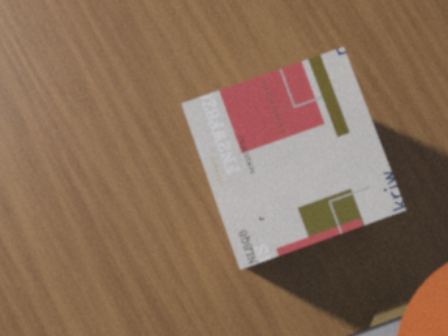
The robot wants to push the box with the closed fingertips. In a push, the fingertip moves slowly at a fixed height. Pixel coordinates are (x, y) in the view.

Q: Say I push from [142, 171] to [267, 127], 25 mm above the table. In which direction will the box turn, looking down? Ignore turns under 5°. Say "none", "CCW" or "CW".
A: CW
